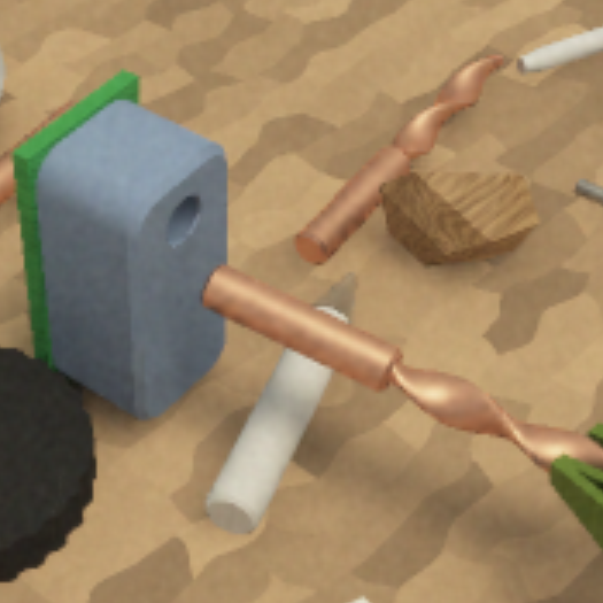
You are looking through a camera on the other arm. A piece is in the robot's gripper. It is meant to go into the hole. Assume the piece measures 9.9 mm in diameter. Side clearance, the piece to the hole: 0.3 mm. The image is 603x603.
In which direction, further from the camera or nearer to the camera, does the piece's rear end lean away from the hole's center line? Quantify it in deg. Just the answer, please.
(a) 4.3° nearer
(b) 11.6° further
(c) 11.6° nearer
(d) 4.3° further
b
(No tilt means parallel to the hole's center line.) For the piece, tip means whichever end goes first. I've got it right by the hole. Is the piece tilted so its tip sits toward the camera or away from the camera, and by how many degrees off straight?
Tip toward the camera, 11.6°
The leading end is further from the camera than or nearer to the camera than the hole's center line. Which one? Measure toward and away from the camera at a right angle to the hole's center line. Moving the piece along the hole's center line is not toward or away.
Further
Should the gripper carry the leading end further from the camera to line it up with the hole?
No
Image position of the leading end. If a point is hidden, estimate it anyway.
(210, 283)
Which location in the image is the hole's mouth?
(184, 220)
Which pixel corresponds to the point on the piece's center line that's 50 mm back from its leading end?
(430, 389)
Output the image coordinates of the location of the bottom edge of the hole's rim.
(171, 242)
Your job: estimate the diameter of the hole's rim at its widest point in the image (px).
51 px
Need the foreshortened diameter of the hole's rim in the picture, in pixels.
24 px
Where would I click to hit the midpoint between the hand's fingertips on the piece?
(574, 451)
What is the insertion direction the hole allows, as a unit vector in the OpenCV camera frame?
[-0.75, -0.43, 0.50]
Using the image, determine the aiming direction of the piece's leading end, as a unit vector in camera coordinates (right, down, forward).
[-0.85, -0.42, 0.32]
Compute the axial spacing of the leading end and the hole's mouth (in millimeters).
7.6 mm
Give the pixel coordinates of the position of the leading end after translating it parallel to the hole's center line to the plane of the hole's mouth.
(181, 268)
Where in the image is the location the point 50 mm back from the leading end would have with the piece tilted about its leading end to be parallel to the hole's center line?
(415, 394)
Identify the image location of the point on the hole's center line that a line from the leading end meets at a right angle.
(213, 235)
